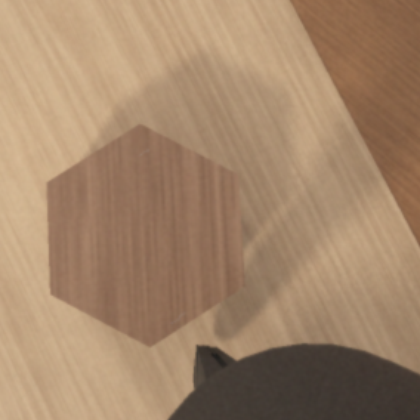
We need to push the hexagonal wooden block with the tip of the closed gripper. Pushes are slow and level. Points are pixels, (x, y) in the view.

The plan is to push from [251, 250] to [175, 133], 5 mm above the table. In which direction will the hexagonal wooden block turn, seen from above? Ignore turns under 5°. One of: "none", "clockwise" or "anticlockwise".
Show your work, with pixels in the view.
In the view, it goes mostly up.
The center of mass is at [142, 234].
The push's line passes right of the center of mass.
Pushing up, right of the center of mass, turns it counterclockwise.
Answer: anticlockwise
